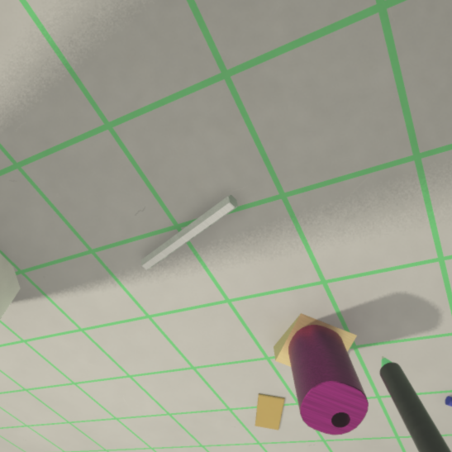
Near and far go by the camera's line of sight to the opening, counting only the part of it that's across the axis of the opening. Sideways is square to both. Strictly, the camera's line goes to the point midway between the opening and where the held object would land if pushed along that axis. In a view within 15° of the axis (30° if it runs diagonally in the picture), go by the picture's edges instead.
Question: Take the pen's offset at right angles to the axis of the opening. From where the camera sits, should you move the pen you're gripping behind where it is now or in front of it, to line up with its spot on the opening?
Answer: Behind

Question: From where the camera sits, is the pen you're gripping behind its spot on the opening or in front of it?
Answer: In front

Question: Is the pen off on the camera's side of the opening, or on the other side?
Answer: the camera's side

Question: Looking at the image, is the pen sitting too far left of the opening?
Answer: No

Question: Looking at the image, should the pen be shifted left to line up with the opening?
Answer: Yes

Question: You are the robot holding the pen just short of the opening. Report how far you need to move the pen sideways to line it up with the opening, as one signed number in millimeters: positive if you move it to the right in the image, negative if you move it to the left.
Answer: -26.0 mm
